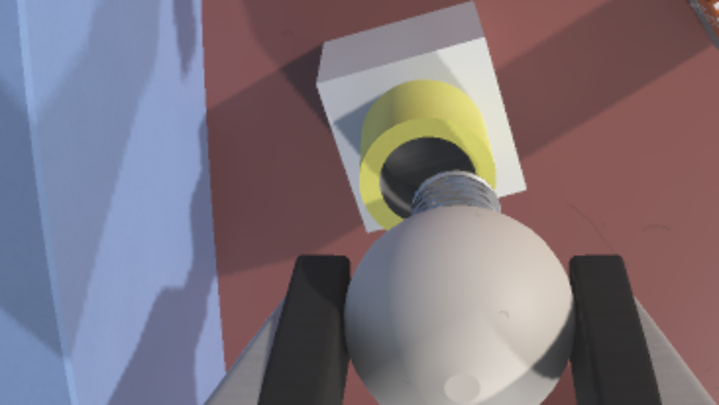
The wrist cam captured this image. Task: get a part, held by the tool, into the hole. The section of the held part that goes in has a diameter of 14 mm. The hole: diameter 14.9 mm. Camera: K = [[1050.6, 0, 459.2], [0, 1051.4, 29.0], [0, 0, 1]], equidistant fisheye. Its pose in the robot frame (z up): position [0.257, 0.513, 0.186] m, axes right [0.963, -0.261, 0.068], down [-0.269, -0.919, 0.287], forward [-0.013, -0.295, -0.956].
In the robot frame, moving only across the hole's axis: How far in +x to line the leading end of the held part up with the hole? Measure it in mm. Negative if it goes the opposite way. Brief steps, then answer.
Move right ≈ -3.7 mm, along [0.99, -0.16, 0.00]
Move away from the camera ≈ -4.0 mm, along [-0.16, -0.99, 0.00]
x: -3.7 × 0.99 + -4.0 × -0.16 = -3.0 mm
Answer: -3.0
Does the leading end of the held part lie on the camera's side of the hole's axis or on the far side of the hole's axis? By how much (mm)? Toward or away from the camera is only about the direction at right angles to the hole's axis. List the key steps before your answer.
Leading end at (455, 209), hole at (428, 181)
Gap along the axis ≈ 2.5 mm
Pushed straight in, it lands at (454, 201)
Its miss has a component of 23.3 px away from the camera
Scale that way ≈ 5.84 px/mm
Offset = 23.3 / 5.84 = 4.0 mm
Answer: 4.0 mm to the far side
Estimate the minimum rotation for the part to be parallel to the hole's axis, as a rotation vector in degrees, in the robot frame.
[0, 3, 0]
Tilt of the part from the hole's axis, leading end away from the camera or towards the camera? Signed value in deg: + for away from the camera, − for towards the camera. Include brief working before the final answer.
Leading end at (455, 209)
30 mm back along its center line: (459, 314)
If it were straight, that would be at (470, 313)
The difference has a component of 0.3 px away from the camera
At about 6.58 px/mm, that's 0.3 / 6.58 = 0.0 mm
Its tail end leans asin(0.0 / 30) = 0° that way
Answer: 0
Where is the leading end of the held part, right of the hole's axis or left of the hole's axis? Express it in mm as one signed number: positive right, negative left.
3.7
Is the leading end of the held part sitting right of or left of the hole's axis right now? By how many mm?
3.7 mm right
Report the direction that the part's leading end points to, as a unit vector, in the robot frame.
[0.05, -0.01, -1.00]
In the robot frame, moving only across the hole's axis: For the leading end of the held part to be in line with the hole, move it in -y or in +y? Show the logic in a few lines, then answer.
Move right ≈ -3.7 mm, along [0.99, -0.16, 0.00]
Move away from the camera ≈ -4.0 mm, along [-0.16, -0.99, 0.00]
y: -3.7 × -0.16 + -4.0 × -0.99 = 4.6 mm
Answer: +y
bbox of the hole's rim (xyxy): [379, 137, 476, 224]
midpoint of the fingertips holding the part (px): (459, 296)
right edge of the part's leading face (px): (499, 204)
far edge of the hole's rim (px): (433, 224)
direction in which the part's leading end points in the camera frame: [-0.02, -0.29, 0.96]
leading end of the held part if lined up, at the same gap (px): (428, 188)
